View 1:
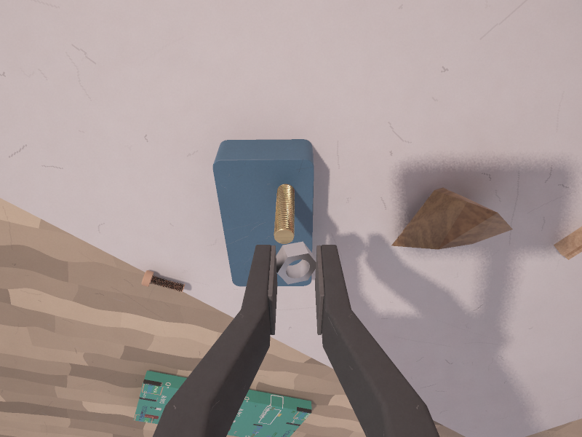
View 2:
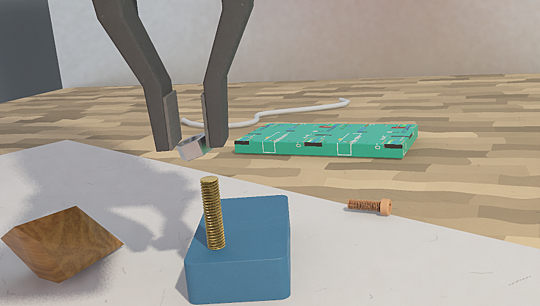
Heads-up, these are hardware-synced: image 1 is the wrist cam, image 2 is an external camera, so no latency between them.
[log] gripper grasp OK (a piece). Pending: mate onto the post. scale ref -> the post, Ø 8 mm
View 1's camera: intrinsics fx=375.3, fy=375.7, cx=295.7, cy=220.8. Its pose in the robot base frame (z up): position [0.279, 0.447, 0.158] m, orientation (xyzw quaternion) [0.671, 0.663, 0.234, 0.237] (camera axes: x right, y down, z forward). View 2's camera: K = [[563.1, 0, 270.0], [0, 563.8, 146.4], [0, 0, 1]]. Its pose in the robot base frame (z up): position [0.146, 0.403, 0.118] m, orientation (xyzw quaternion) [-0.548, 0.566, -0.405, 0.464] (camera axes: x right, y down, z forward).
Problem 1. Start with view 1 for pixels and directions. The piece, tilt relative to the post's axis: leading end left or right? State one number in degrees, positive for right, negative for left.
-16
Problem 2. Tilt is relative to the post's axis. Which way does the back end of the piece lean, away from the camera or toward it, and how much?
Toward the camera, 3 degrees.
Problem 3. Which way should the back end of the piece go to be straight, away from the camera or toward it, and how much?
Away from the camera, 3 degrees.
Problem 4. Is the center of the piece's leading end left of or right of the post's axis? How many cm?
right, 0.3 cm
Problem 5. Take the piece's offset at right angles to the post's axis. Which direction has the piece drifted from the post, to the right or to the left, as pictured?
It has drifted to the right.
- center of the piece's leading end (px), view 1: (292, 256)
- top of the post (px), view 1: (284, 236)
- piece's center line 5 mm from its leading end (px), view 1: (296, 265)
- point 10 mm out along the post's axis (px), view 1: (283, 255)
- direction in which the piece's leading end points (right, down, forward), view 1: [-0.28, -0.57, 0.77]
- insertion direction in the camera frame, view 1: [0.00, -0.63, 0.78]
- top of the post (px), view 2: (208, 178)
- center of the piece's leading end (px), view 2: (198, 154)
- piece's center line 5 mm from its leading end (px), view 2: (193, 143)
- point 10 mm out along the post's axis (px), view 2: (206, 155)
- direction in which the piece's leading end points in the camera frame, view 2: [0.36, 0.90, 0.25]
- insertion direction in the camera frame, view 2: [0.08, 0.97, 0.24]
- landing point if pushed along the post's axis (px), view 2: (200, 178)
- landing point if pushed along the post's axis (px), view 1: (292, 236)
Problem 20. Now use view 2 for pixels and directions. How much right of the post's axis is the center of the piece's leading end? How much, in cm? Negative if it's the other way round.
-0.3
